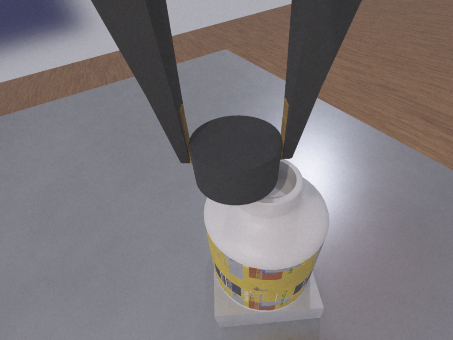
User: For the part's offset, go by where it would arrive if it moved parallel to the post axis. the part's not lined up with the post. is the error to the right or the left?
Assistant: to the left
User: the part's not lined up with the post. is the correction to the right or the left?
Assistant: to the right
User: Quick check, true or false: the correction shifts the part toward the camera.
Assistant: False
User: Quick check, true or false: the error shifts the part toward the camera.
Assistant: True
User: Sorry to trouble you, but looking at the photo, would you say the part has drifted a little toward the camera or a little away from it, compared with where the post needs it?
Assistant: toward
